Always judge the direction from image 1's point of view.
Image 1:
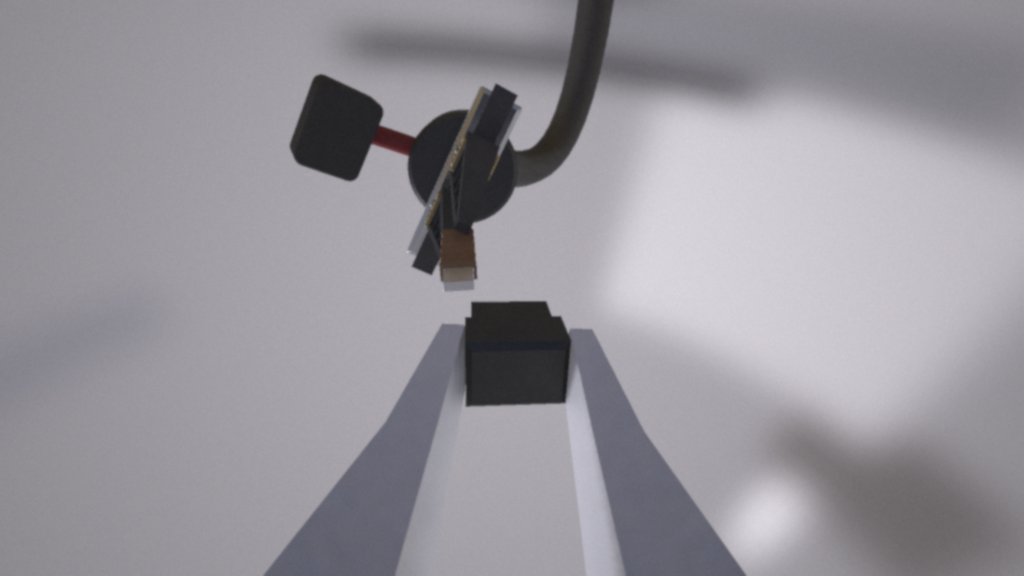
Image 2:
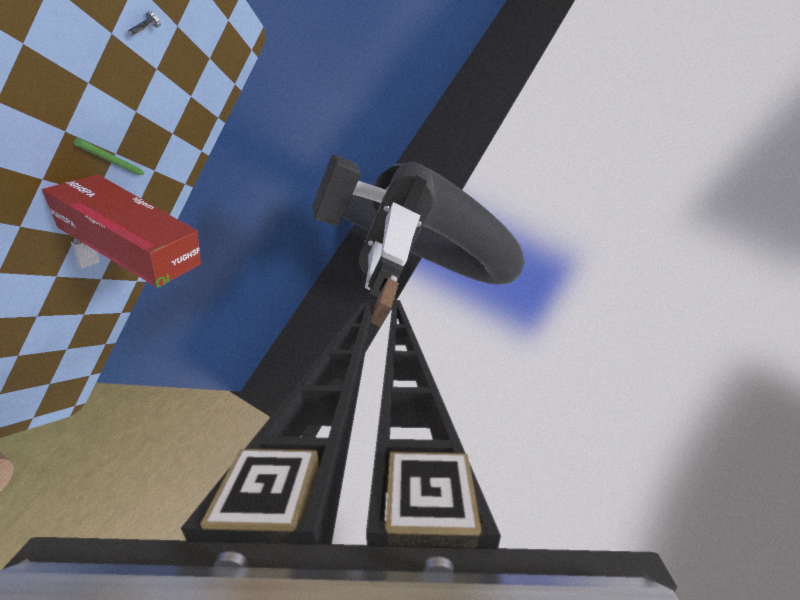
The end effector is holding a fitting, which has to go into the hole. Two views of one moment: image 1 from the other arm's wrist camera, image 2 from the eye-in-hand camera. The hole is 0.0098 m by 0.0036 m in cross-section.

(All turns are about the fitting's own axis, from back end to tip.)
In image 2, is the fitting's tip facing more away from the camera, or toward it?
Away
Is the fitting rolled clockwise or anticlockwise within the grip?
Anticlockwise
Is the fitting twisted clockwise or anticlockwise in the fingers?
Anticlockwise
